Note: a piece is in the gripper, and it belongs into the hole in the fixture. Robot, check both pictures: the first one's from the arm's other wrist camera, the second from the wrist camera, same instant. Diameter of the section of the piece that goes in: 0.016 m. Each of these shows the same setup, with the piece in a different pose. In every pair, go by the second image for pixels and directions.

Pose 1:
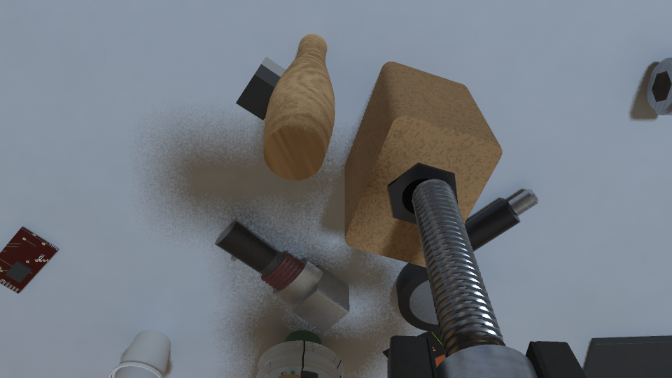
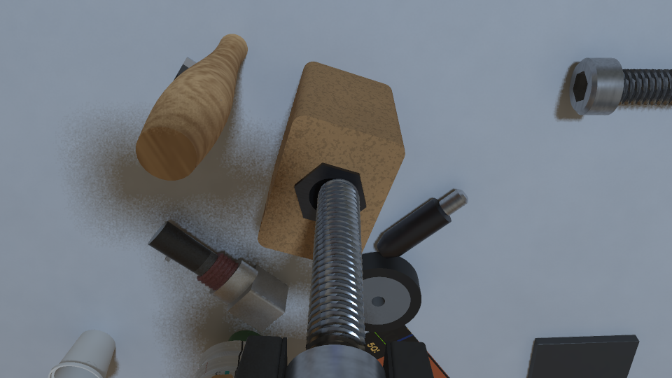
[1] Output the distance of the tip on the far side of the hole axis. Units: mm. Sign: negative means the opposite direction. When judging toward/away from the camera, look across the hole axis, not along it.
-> -2
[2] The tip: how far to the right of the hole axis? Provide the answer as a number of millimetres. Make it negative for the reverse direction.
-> 3
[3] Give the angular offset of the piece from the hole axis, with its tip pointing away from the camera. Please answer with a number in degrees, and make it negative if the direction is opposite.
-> 0

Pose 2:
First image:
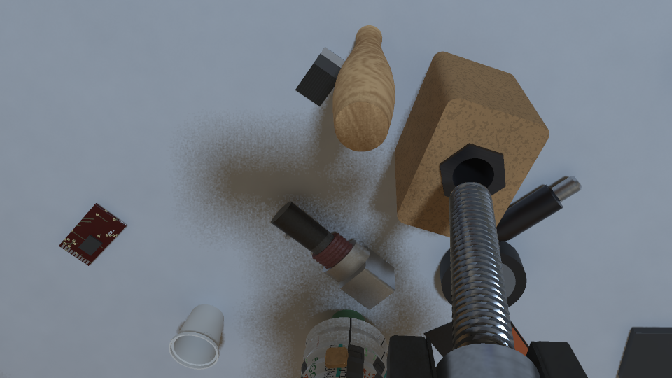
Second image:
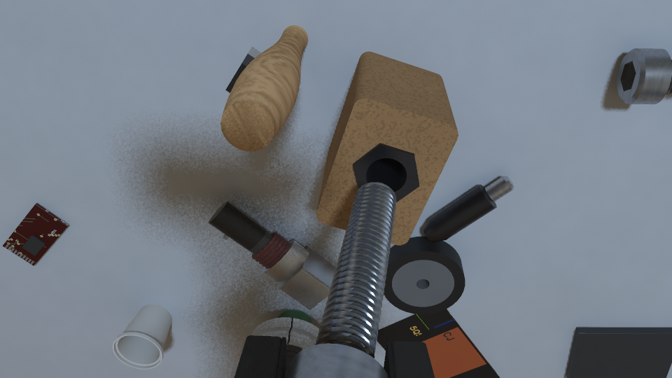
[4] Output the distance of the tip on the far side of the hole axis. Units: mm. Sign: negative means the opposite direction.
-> -1
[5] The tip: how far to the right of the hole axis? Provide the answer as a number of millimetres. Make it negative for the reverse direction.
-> -4
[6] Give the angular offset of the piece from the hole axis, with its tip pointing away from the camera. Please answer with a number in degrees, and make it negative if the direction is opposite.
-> 1

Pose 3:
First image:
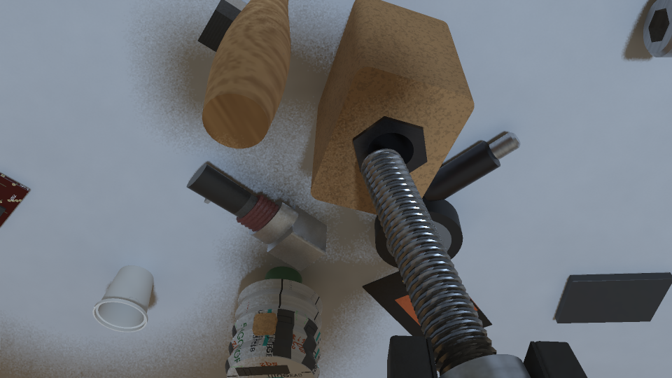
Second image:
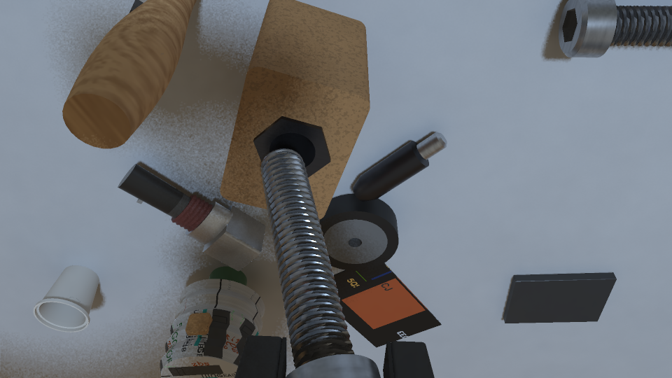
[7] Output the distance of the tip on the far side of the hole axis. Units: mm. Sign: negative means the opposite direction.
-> 3
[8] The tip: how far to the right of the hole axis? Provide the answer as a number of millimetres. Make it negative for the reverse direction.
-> -3

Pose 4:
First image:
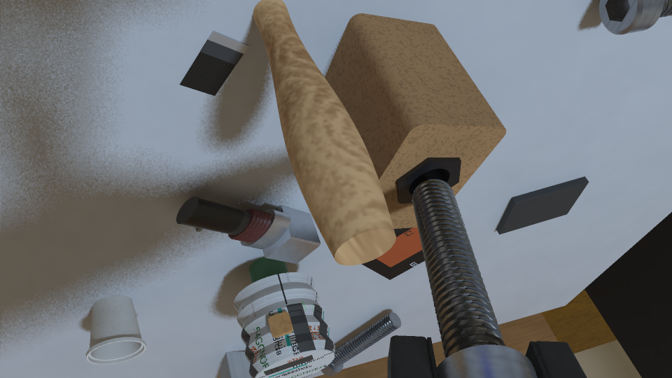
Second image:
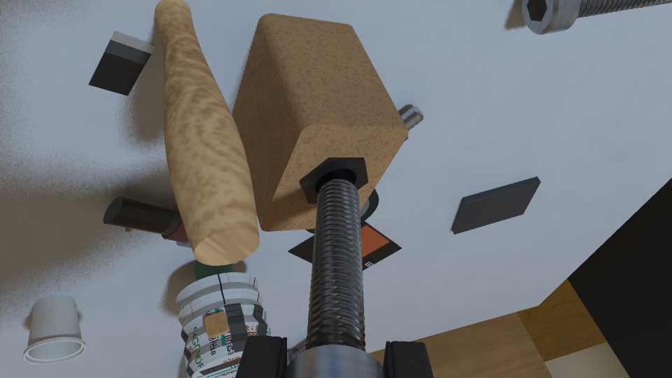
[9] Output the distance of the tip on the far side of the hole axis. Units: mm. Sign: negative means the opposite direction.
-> 2
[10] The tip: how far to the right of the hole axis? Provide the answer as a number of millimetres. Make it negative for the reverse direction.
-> -1
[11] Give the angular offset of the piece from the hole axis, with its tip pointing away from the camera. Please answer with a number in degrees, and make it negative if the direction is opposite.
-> 28

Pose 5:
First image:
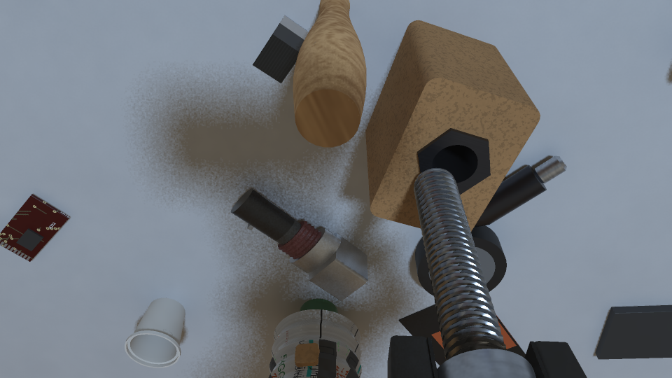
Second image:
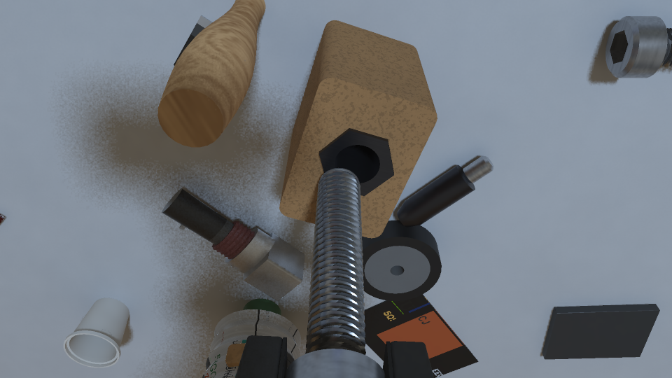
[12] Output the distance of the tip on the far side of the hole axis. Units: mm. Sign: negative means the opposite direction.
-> 9
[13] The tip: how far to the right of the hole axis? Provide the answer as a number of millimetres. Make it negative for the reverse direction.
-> -7
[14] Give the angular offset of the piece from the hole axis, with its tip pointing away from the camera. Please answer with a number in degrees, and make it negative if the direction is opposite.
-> 0
